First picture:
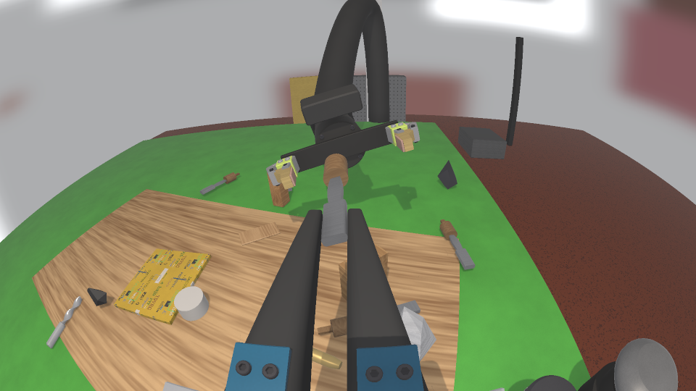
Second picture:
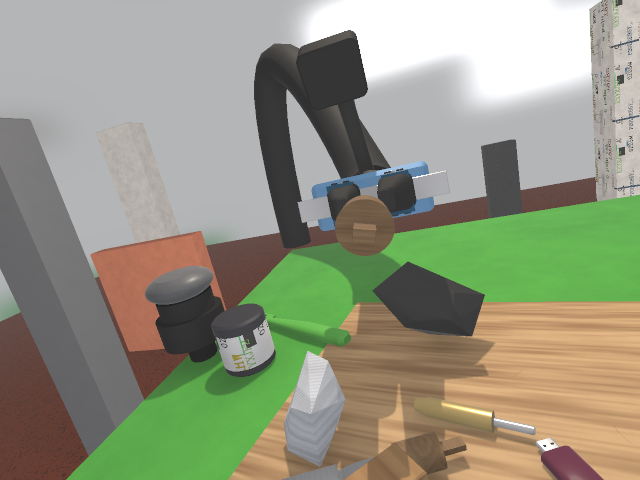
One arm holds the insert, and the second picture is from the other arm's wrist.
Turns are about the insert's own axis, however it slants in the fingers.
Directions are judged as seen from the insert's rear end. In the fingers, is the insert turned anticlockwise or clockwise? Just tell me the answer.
Anticlockwise
